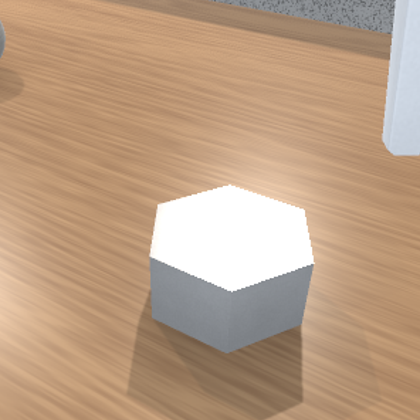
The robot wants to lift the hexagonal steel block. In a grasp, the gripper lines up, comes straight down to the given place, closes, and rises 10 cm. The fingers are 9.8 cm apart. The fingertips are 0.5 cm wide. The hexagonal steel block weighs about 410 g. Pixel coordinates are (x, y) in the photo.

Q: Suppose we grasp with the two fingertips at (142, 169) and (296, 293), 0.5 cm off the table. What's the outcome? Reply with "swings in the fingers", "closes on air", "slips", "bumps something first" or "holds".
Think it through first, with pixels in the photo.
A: Way in: a finger hits the hexagonal steel block at (301, 249).
Answer: bumps something first
